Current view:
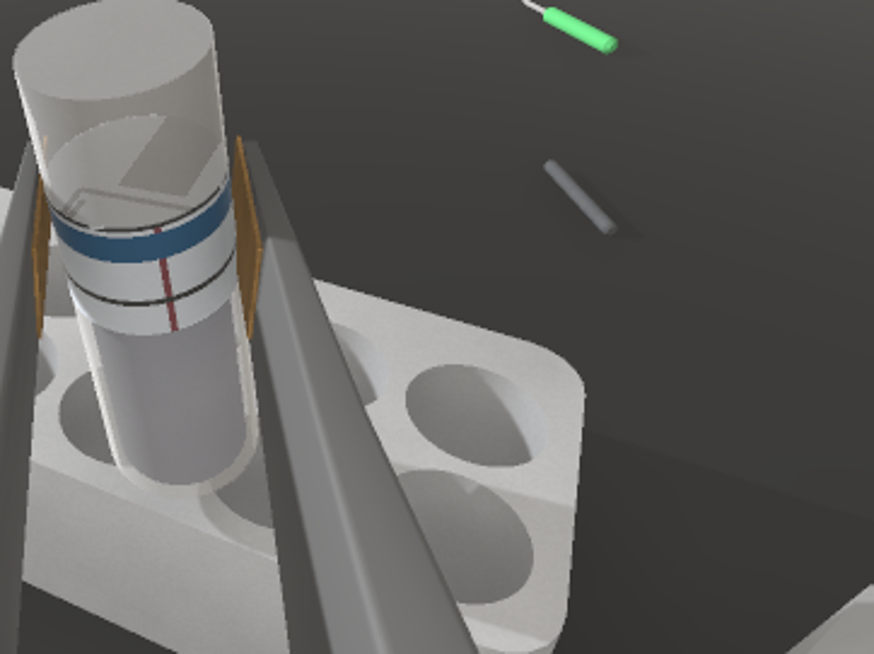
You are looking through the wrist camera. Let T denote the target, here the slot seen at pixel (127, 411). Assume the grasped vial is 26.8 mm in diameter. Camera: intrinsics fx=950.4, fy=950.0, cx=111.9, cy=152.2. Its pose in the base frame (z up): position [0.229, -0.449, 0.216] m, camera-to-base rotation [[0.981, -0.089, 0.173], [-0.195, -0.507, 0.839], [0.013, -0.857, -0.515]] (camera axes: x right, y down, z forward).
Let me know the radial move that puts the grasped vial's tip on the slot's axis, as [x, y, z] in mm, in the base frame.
[-6.9, 16.1, 0.0]
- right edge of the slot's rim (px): [196, 416]
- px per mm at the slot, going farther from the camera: 3.7
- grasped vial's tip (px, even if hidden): [184, 436]
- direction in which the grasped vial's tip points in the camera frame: [0.16, 0.80, 0.57]
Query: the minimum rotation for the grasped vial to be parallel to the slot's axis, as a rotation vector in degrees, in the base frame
[-2, 11, 0]
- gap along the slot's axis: 0.0088 m
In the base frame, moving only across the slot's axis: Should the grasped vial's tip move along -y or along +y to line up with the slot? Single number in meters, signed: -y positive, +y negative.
-0.0161
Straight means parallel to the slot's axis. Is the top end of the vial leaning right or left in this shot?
Left.
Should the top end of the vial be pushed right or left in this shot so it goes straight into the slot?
Right.
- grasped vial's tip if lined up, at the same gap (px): [128, 379]
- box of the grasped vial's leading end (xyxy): [118, 384, 250, 494]
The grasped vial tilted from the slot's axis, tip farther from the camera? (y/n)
yes
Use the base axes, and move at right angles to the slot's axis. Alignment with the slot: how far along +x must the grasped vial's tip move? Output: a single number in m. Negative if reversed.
-0.0069
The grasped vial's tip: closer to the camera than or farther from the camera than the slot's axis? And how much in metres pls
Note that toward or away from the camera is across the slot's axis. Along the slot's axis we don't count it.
0.0136 m closer
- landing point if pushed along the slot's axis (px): [181, 469]
